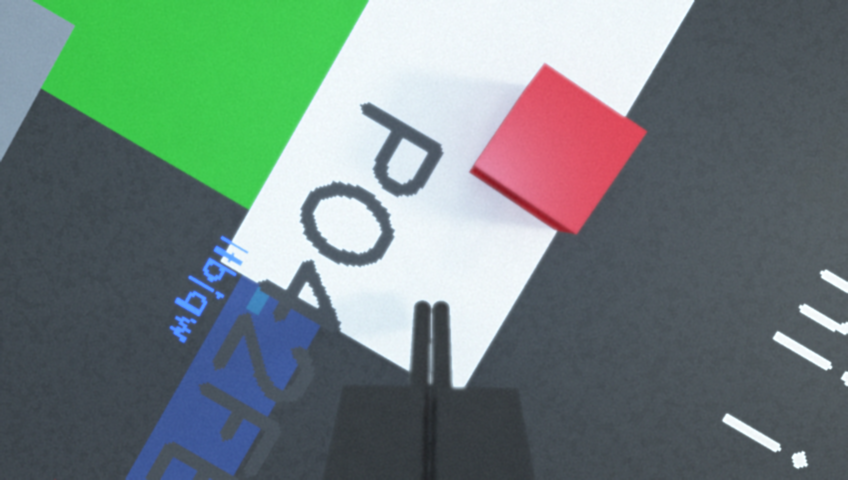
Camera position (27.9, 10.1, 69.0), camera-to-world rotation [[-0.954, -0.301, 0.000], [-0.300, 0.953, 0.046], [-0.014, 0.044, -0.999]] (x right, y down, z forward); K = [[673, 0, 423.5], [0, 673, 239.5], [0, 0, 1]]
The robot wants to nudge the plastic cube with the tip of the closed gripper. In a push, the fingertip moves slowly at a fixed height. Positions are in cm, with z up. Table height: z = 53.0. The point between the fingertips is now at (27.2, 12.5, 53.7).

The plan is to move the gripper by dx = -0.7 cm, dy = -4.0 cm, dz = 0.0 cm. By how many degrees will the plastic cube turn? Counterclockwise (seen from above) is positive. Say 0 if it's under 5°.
-21

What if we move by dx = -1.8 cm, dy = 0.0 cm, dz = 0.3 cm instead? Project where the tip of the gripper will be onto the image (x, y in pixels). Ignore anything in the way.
(508, 342)

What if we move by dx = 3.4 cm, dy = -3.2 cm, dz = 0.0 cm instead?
(331, 137)

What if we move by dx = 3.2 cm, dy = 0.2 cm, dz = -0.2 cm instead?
(296, 281)
